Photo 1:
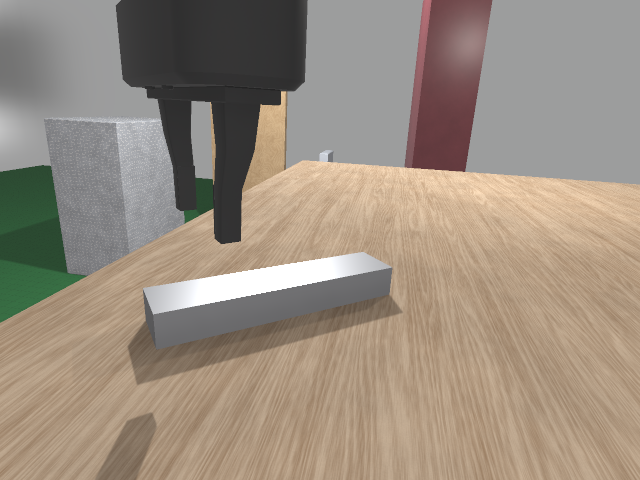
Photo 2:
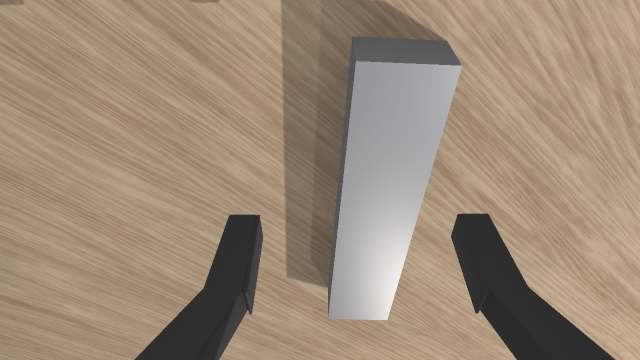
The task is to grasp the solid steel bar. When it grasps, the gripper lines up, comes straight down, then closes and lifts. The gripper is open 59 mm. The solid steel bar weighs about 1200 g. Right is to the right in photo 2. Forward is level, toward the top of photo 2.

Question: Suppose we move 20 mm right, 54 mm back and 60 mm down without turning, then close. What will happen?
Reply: It's held firmly, and lifts cleanly.
